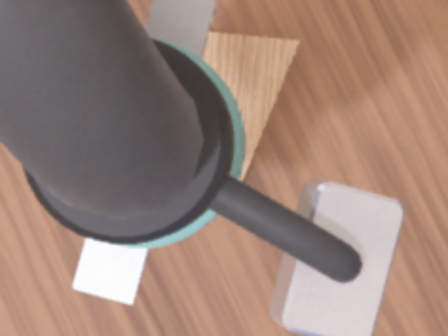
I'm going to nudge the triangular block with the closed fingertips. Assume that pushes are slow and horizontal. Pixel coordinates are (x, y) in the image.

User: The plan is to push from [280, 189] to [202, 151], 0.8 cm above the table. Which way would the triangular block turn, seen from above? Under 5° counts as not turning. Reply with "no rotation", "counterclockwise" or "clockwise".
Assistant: clockwise

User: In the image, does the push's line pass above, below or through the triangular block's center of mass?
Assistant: Below it

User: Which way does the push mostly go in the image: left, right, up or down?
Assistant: left
